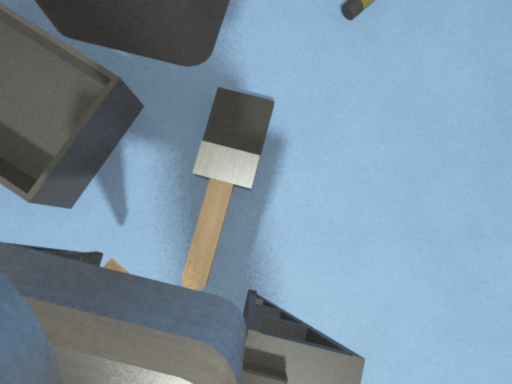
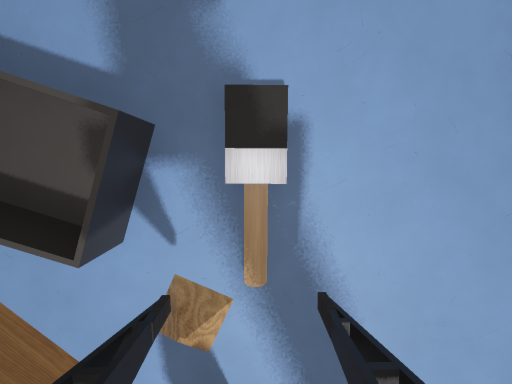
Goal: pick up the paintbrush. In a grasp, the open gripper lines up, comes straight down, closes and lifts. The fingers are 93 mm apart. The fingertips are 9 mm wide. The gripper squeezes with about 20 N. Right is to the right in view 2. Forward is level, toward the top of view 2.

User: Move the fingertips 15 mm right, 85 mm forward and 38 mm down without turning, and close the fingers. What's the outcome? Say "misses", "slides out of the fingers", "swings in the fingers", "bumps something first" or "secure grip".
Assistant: secure grip

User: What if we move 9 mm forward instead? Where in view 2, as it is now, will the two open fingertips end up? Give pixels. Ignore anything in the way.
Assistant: [170, 290] and [317, 287]

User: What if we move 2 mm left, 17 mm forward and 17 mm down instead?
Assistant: [176, 266] and [309, 263]

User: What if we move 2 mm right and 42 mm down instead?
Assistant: [191, 273] and [306, 271]
